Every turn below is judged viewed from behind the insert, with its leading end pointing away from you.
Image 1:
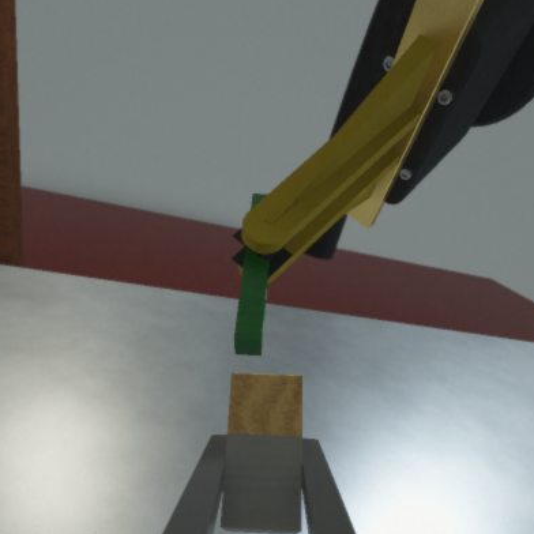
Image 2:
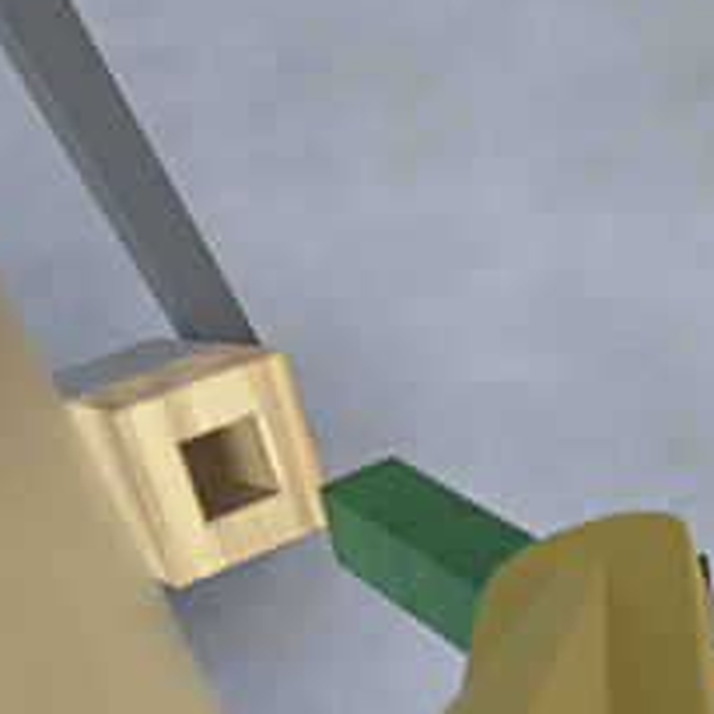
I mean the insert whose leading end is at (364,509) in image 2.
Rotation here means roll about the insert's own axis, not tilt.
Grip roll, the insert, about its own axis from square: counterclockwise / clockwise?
clockwise
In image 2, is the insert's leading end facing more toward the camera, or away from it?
away
